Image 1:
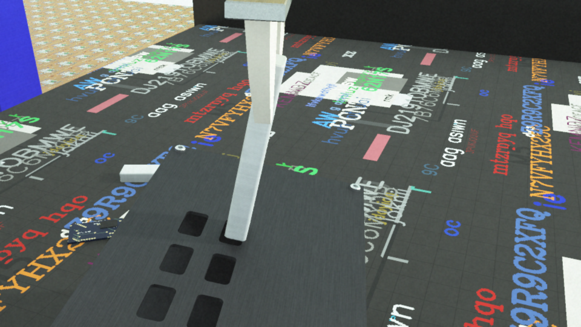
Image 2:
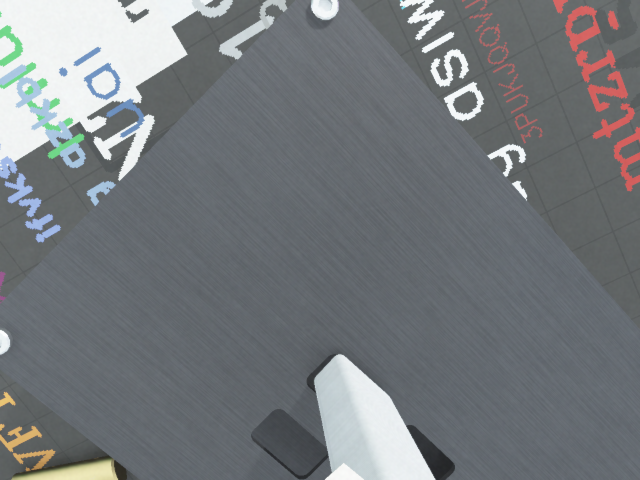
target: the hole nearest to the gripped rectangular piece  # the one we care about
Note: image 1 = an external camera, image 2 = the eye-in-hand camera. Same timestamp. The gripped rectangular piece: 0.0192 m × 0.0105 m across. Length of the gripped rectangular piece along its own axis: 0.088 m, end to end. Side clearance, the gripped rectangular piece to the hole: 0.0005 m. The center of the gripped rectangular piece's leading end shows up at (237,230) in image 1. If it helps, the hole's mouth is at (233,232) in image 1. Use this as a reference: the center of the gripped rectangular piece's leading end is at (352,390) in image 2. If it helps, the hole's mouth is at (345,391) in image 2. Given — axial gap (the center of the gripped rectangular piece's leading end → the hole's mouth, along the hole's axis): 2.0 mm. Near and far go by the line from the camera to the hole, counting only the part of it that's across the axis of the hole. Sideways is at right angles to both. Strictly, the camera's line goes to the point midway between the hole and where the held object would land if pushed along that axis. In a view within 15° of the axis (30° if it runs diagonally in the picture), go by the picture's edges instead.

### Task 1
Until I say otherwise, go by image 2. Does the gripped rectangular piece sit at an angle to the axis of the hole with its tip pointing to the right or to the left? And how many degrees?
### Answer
0°
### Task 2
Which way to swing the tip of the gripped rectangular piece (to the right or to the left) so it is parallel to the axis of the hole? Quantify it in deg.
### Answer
0°
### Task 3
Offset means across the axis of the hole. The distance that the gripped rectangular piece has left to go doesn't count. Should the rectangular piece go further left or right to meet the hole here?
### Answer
left
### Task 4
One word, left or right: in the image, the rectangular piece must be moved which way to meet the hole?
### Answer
left
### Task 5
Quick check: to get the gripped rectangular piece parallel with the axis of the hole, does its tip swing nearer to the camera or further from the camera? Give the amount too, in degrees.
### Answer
4° nearer
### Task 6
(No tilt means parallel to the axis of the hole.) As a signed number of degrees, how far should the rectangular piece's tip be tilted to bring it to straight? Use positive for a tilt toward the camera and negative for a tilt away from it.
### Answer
+4°
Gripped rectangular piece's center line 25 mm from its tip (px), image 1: (246,185)
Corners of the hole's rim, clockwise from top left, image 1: (226,218), (247,223), (240,246), (217,241)
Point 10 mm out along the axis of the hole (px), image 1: (236,215)
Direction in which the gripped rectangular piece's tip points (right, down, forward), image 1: [-0.22, 0.89, 0.40]
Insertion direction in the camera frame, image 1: [-0.19, 0.86, 0.47]
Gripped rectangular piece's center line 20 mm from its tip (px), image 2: (365,423)
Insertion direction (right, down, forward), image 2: [-0.11, -0.17, 0.98]
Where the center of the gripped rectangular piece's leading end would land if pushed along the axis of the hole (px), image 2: (351,386)
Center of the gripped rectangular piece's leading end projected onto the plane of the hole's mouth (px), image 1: (236,233)
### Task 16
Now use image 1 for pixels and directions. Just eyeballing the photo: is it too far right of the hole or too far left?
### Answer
It's too far right.
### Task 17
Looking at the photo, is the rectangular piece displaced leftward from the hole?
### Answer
No
